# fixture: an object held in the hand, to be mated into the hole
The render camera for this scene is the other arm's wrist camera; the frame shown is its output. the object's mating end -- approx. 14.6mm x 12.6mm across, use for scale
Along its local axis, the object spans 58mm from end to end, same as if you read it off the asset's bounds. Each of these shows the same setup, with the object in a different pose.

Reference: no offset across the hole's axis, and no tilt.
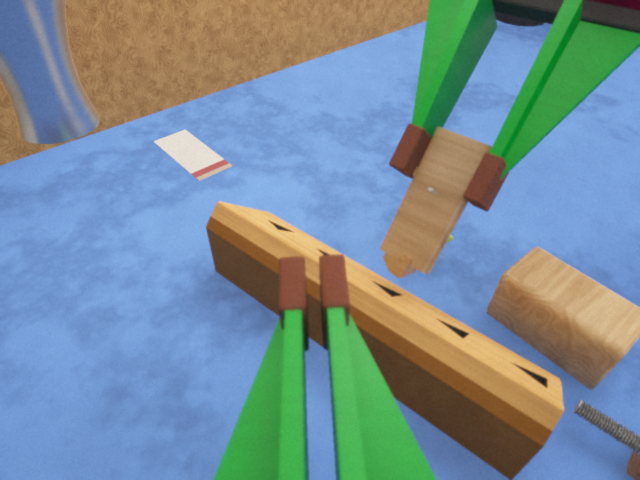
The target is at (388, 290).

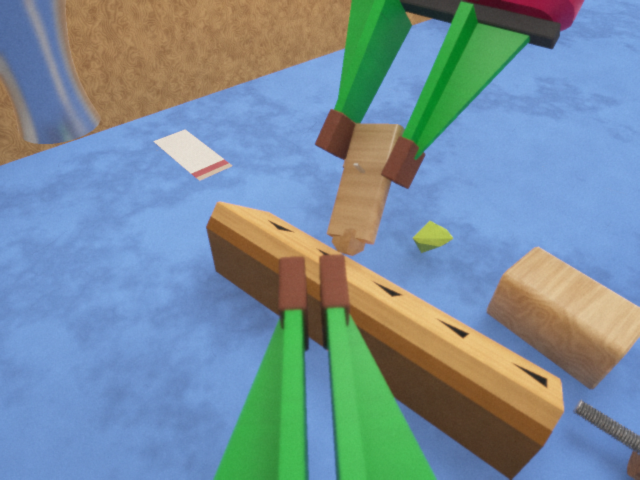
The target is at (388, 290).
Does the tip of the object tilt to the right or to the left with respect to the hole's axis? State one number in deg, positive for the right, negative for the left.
12
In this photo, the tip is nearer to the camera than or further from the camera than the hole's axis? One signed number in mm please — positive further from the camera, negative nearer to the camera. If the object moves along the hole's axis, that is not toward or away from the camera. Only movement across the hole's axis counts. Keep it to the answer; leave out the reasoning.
9.0
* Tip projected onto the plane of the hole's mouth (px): (341, 262)

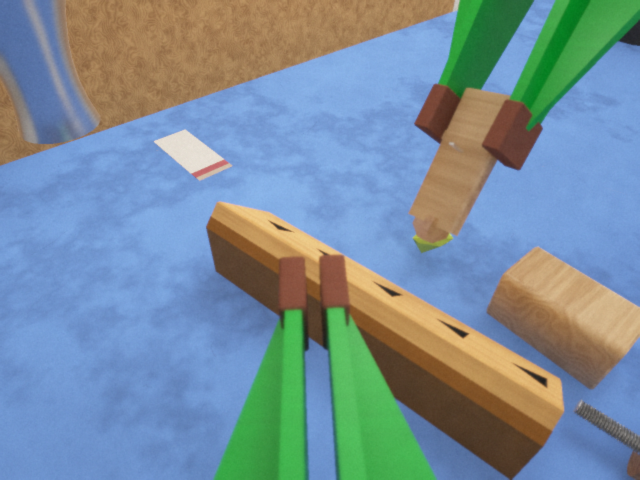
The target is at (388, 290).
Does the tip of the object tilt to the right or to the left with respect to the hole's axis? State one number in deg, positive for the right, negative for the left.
1
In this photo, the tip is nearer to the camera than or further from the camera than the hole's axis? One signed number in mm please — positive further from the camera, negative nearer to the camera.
-0.9
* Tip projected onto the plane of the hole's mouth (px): (396, 294)

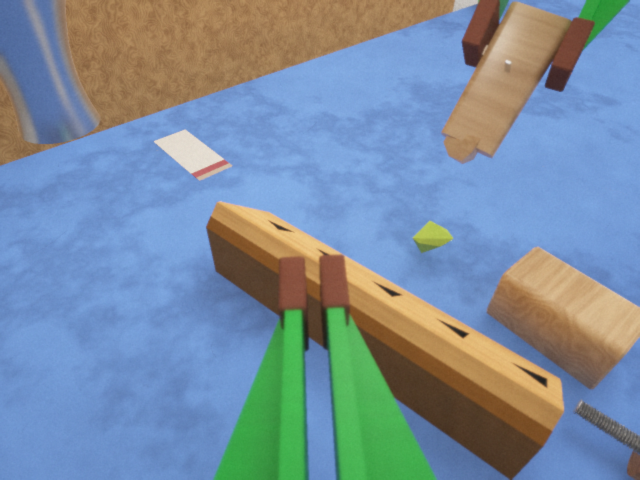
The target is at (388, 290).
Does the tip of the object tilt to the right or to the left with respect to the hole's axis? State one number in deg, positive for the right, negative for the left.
-3
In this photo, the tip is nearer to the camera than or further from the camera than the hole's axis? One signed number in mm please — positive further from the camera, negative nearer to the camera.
3.1
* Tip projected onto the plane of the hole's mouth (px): (391, 290)

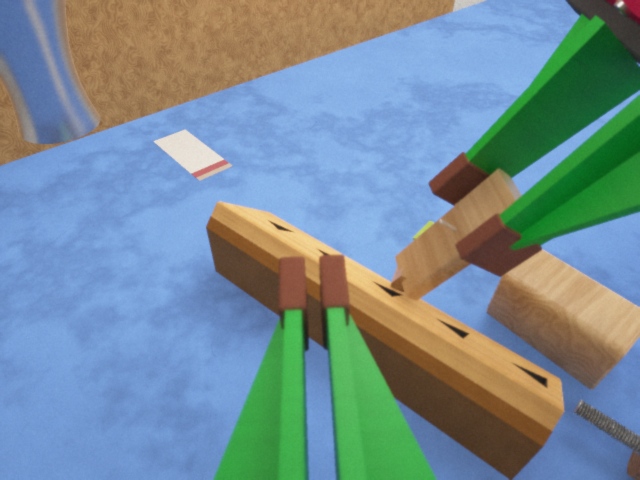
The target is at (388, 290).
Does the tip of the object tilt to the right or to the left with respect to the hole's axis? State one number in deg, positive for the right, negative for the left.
-21
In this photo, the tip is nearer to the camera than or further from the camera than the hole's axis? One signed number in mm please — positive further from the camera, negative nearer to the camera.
3.7
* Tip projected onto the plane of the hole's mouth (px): (392, 290)

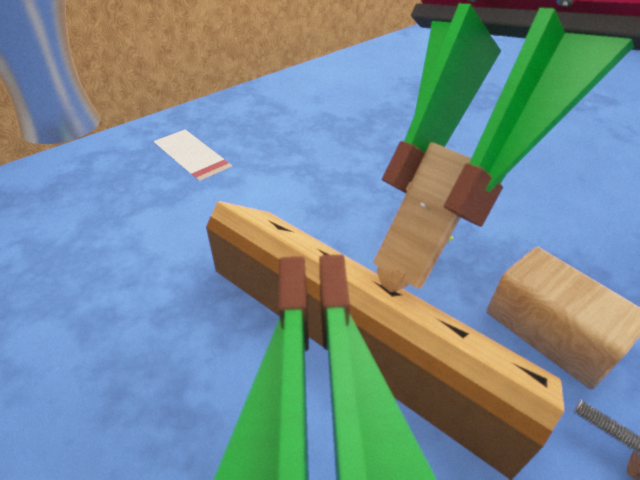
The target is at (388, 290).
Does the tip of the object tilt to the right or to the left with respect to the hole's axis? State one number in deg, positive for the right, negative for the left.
0
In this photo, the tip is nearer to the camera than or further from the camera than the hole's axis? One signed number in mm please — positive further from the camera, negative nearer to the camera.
0.0
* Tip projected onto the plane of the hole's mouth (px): (388, 290)
